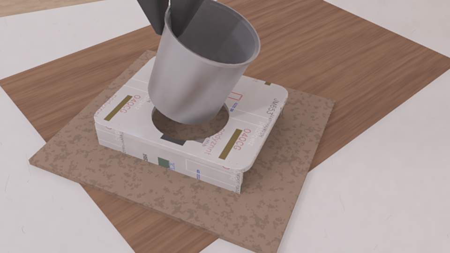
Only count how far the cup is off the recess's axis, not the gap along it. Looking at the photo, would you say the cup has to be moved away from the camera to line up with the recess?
No
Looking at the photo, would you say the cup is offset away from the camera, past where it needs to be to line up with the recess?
Yes
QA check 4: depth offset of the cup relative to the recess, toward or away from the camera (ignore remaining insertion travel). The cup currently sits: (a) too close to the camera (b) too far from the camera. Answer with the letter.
b
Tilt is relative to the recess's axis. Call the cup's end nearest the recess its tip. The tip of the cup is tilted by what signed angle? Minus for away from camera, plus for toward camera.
-9°
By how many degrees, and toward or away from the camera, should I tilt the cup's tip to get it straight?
9 degrees, toward the camera.
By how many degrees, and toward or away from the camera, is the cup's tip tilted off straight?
9 degrees, away from the camera.
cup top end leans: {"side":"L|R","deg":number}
{"side":"R","deg":19}
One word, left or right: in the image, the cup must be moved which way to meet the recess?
right
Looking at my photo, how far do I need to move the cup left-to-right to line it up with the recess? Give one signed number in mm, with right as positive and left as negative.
+3.5 mm
